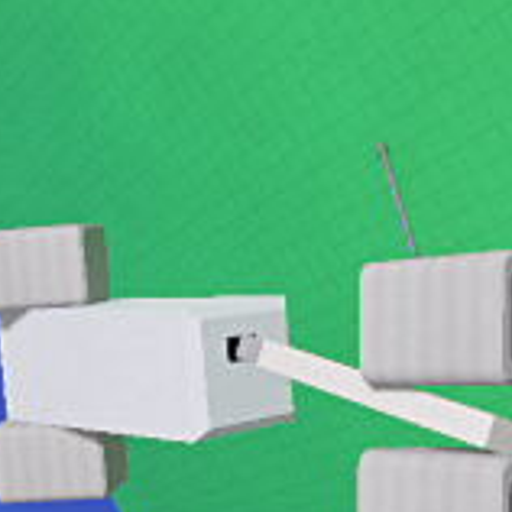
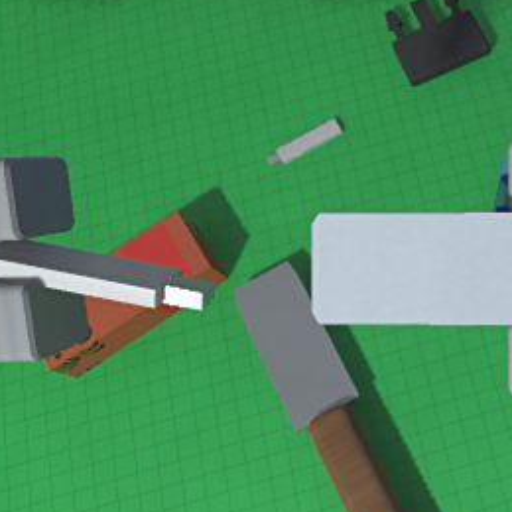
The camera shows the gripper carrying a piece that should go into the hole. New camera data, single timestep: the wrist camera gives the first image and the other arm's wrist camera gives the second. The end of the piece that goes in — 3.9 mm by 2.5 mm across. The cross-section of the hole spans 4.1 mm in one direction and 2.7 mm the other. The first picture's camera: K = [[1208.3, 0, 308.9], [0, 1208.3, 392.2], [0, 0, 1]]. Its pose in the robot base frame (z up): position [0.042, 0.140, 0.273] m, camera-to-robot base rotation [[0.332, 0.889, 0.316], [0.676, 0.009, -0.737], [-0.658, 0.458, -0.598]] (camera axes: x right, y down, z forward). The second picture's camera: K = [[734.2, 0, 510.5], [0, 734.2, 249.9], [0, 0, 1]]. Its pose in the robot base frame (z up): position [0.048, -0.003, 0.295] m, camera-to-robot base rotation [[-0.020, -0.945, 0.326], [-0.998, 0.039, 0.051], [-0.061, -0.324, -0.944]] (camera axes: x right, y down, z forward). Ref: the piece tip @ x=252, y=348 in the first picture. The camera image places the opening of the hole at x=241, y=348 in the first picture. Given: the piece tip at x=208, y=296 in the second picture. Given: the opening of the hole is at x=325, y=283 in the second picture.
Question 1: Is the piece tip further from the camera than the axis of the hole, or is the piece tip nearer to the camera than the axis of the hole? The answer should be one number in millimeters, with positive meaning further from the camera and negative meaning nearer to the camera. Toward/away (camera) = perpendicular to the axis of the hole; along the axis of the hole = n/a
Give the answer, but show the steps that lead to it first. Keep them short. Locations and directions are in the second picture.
The second picture: tip at x=208, y=296, hole at x=325, y=283
The first picture: tip at x=252, y=348, hole at x=241, y=348
Let g be the gap along the axis, d the offset away from the second picture's camera, and s the offset downward in the second picture
s ≈ 1.9 mm
In the second picture it looks 15.5 mm out along the axis: 0.95 g - 0.3 d = 15.5
In the first picture it looks 1.1 mm out along the axis: 0.64 g + 0.75 d - 0.15 s = 1.1
Solving: g = 13.3 mm, d = -9.5 mm
So: -9.5
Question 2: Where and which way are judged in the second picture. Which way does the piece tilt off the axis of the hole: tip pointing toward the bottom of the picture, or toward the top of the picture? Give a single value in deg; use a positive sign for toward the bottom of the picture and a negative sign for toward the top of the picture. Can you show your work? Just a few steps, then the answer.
Tip at x=208, y=296
20 mm back along its center line: x=67, y=268
If it were straight, that would be at x=68, y=295
The difference has a component of 27.0 px toward the top of the picture
At about 7.23 px/mm, that's 27.0 / 7.23 = 3.7 mm
Its rear end leans asin(3.7 / 20) = 11° that way, so its tip points toward the bottom of the picture
So: 11
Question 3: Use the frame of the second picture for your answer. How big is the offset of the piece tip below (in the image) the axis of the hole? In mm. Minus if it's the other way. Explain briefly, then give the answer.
Tip at x=208, y=296, hole at x=325, y=283
Gap along the axis ≈ 13.3 mm
Pushed straight in, it lands at x=303, y=296
Its miss has a component of 13.0 px toward the bottom of the picture
Scale that way ≈ 7.0 px/mm
Offset = 13.0 / 7.0 = 1.9 mm
So: 1.9
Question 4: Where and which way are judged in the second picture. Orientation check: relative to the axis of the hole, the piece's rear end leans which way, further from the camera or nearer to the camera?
Nearer
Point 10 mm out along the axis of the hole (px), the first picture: x=299, y=349
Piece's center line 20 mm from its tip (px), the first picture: x=387, y=395
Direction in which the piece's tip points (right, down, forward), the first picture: [-0.65, -0.24, 0.72]
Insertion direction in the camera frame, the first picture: [-0.68, -0.05, 0.73]
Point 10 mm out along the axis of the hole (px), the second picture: x=259, y=283
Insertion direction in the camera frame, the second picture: [1.00, 0.00, -0.06]
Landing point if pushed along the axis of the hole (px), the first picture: x=175, y=346
